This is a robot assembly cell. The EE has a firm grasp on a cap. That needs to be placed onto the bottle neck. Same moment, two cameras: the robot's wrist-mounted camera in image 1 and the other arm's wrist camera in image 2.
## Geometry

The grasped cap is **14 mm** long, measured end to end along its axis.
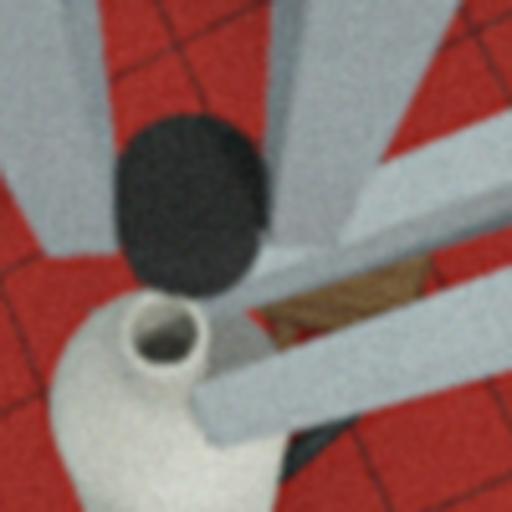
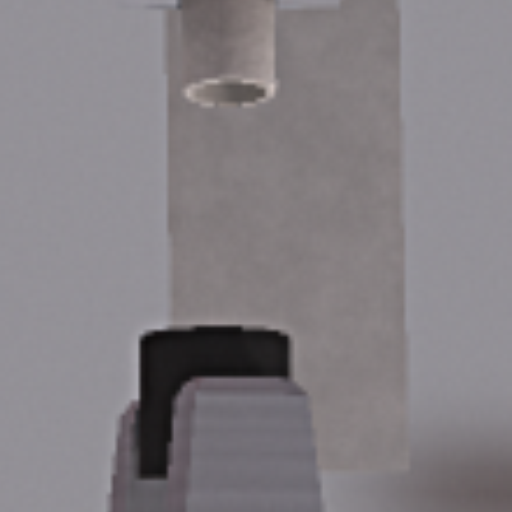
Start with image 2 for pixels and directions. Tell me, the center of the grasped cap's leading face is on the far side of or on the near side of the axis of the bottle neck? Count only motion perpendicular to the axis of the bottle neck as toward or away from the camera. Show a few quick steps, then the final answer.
Image 2: leading end at (214, 336), bottle neck at (229, 93)
Image 1: leading end at (191, 232), bottle neck at (164, 332)
Let g be the gap along the axis, d the offset away from image 2's camera, and s the offset to the right in image 2
s ≈ -1.6 mm
In image 2 it looks 24.2 mm out along the axis: 0.96 g + 0.29 d = 24.2
In image 1 it looks 3.7 mm across the axis (right is positive): -0.97 d + 0.24 s = 3.7
Solving: g = 26.5 mm, d = -4.2 mm
Answer: near side
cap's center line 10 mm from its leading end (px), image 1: (190, 197)
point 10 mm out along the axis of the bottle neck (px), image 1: (162, 307)
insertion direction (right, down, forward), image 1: [0.02, 0.29, 0.96]
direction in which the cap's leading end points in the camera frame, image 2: [0.00, -0.95, 0.32]
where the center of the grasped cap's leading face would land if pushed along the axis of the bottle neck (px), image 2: (213, 81)
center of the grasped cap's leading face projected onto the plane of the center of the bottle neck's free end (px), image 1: (193, 308)
